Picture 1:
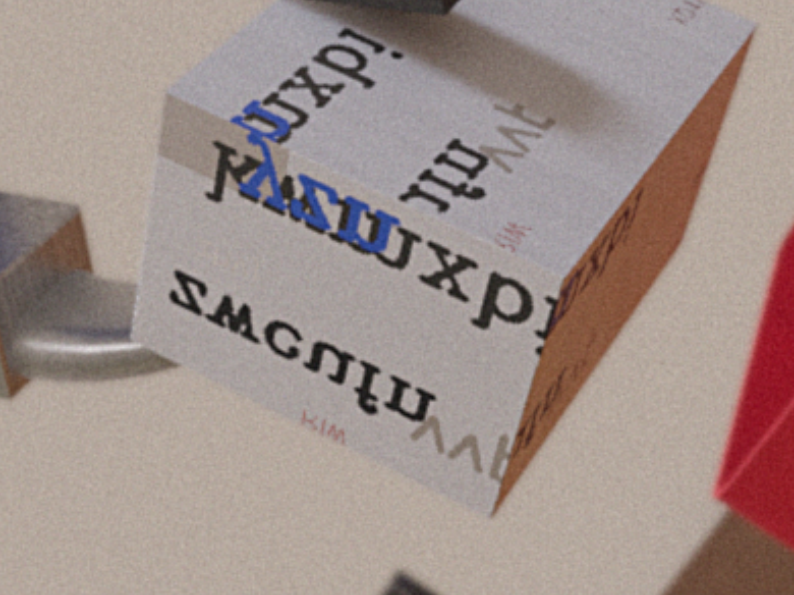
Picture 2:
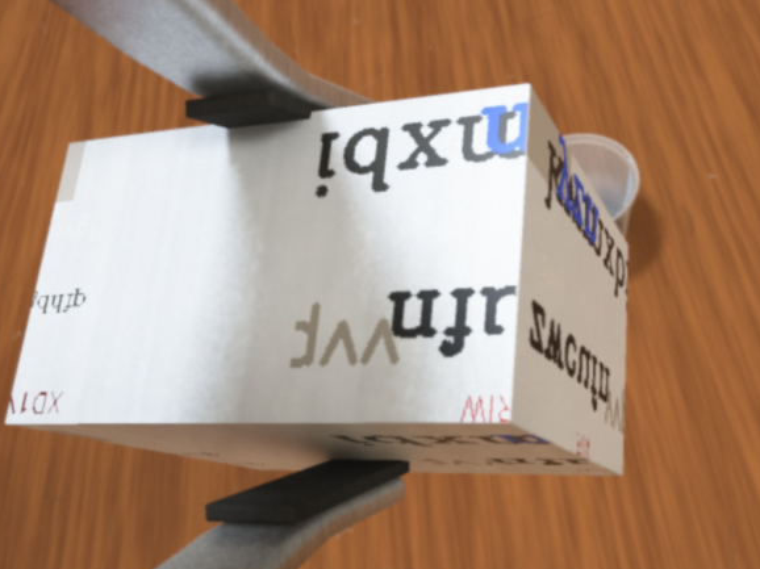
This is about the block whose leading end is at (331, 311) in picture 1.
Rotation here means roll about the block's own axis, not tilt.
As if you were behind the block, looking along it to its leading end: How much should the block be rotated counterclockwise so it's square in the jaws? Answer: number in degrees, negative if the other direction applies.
-18
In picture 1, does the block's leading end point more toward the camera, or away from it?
Toward
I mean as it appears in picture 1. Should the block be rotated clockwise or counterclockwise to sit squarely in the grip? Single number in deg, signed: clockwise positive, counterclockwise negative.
-18
